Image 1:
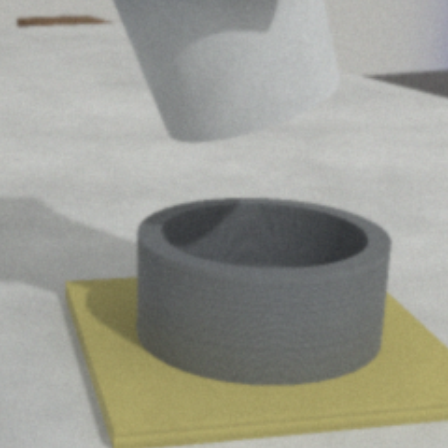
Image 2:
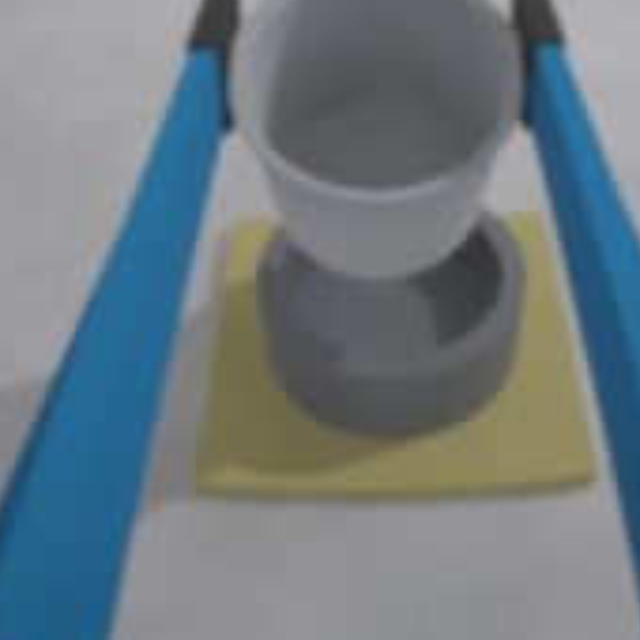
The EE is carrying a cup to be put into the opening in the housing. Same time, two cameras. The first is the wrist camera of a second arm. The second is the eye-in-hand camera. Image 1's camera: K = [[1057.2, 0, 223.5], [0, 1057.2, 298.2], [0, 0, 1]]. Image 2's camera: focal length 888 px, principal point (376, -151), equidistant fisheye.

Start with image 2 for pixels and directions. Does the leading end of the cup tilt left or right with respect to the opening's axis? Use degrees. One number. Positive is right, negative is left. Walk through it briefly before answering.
Leading end at (378, 183)
30 mm back along its center line: (377, 105)
If it were straight, that would be at (375, 63)
The difference has a component of 1.0 px right
At about 5.63 px/mm, that's 1.0 / 5.63 = 0.2 mm
Its top leans asin(0.2 / 30) = 0° that way
=> 0

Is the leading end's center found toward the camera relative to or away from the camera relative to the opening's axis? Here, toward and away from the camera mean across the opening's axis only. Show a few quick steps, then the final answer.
Image 2: leading end at (378, 183), opening at (391, 270)
Image 1: leading end at (252, 104), opening at (264, 232)
Let g be the gap along the axis, d the offset away from image 2's camera, and s the offset to the right in image 2
s ≈ -2.5 mm
In image 2 it looks 17.7 mm out along the axis: 0.67 g + 0.75 d + 0.01 s = 17.7
In image 1 it looks 29.6 mm out along the axis: 0.95 g + 0.09 d - 0.29 s = 29.6
Solving: g = 30.8 mm, d = -3.8 mm
=> toward

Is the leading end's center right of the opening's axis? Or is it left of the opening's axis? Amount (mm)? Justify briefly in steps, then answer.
Leading end at (378, 183), opening at (391, 270)
Gap along the axis ≈ 30.7 mm
Pushed straight in, it lands at (380, 282)
Its miss has a component of 11.4 px left
Scale that way ≈ 4.5 px/mm
Offset = 11.4 / 4.5 = 2.5 mm
=> left, 2.5 mm

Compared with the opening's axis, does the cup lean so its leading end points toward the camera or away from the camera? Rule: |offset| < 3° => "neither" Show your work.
Leading end at (378, 183)
30 mm back along its center line: (377, 105)
If it were straight, that would be at (375, 63)
The difference has a component of 33.8 px toward the camera
At about 3.28 px/mm, that's 33.8 / 3.28 = 10.3 mm
Its top leans asin(10.3 / 30) = 20° that way, so its leading end points away from the camera
=> away
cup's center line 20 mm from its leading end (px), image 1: (226, 20)
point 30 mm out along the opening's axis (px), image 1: (270, 108)
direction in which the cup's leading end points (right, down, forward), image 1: [0.30, 0.85, 0.43]
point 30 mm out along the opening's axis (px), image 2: (390, 174)
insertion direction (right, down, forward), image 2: [0.02, 0.93, 0.36]
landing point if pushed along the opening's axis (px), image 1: (246, 230)
